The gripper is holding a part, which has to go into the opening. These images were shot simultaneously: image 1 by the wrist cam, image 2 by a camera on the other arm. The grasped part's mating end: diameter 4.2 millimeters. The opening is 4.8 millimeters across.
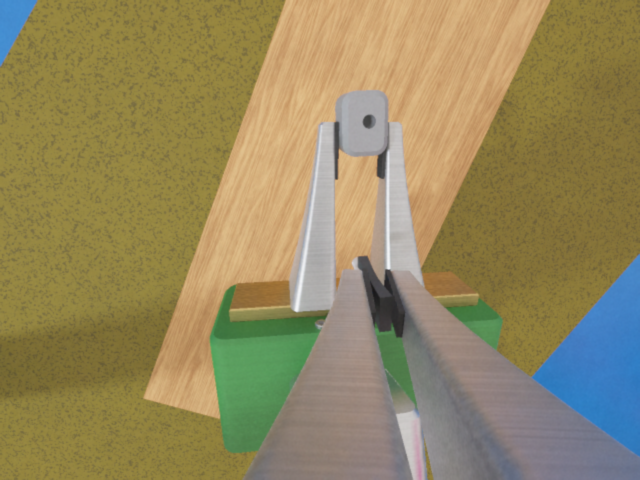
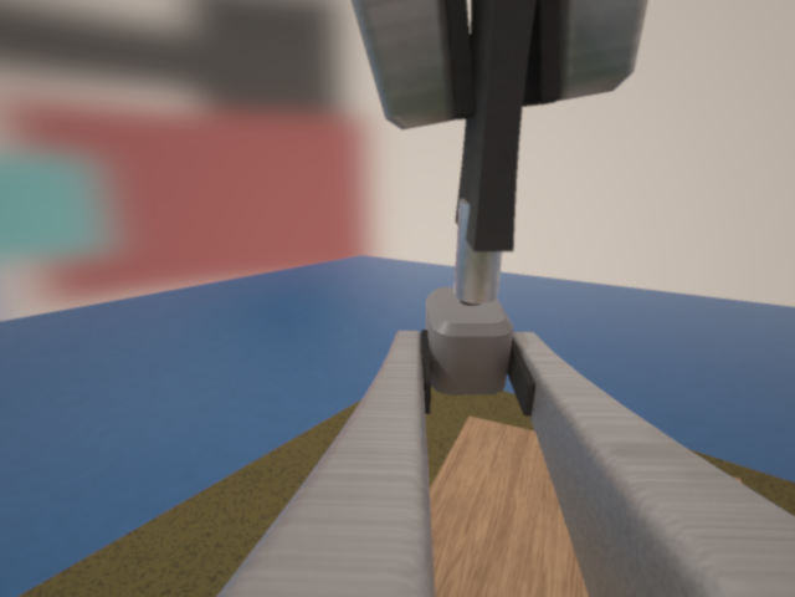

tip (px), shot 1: [358, 262]
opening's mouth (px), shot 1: [369, 121]
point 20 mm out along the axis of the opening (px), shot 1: [387, 123]
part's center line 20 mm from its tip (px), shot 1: [374, 293]
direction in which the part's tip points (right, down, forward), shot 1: [-0.12, -0.36, 0.92]
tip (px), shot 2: [475, 294]
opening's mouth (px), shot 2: [470, 301]
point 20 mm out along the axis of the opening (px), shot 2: [477, 210]
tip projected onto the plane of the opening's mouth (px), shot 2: [461, 456]
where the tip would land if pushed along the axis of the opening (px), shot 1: [345, 239]
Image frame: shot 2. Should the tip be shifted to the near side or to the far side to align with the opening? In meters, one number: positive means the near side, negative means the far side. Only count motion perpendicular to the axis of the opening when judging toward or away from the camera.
-0.0445
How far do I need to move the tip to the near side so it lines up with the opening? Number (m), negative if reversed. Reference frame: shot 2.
-0.0445
